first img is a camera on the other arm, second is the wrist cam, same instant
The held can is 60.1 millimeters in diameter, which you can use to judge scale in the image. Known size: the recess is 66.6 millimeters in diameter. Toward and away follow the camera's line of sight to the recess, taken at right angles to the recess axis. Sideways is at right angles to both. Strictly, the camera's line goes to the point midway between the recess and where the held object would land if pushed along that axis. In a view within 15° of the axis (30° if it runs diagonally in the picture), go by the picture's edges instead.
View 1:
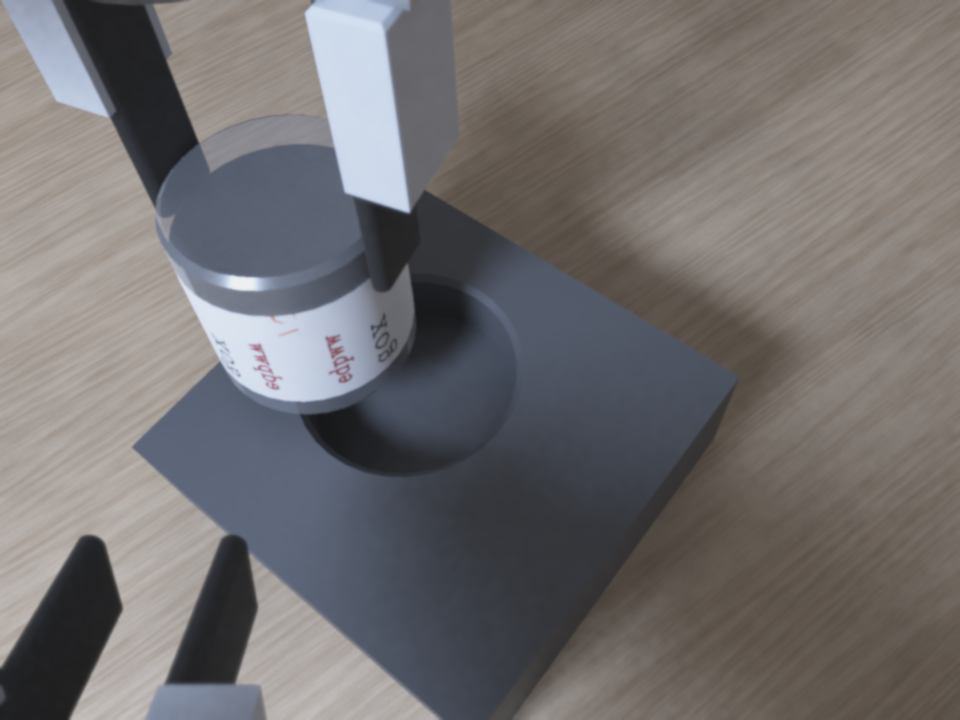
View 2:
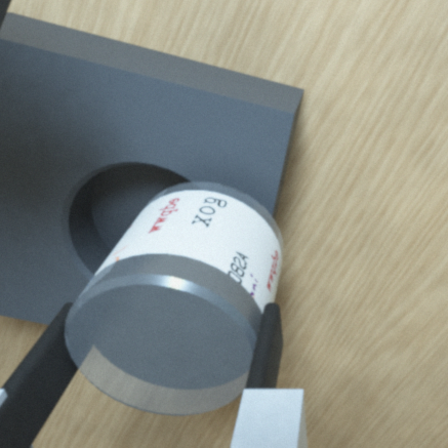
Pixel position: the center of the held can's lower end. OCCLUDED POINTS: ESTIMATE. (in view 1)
(319, 332)

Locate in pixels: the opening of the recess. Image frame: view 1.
(407, 368)

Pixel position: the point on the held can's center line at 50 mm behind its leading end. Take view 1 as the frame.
(284, 222)

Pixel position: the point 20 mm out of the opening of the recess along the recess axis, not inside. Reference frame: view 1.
(397, 335)

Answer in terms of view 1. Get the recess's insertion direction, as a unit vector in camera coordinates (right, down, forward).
[0.07, 0.48, 0.87]

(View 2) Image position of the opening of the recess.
(146, 239)

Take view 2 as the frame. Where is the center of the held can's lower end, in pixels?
(212, 243)

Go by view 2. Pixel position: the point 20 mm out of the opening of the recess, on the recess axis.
(127, 264)

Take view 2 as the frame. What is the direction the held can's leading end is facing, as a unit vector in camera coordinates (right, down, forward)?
[0.00, -0.49, 0.87]

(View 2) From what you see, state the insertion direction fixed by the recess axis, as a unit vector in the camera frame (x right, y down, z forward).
[-0.01, -0.41, 0.91]

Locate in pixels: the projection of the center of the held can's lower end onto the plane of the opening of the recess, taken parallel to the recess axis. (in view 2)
(215, 237)

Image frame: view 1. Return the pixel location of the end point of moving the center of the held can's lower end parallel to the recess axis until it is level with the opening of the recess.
(323, 340)

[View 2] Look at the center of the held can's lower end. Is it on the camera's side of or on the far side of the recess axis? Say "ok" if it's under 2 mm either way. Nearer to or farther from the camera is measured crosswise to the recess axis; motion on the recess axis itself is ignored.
camera's side

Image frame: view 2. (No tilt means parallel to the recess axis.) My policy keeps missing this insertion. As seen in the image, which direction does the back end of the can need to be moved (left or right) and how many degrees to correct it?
Left, 3 degrees

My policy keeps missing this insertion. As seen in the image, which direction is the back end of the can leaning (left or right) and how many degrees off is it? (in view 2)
Right, 3 degrees

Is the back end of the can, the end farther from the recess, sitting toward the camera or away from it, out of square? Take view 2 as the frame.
Away from it

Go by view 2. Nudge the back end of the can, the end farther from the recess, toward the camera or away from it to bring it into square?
Toward the camera

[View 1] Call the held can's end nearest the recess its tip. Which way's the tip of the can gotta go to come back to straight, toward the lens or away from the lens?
Away

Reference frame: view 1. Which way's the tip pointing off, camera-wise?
Toward the camera.
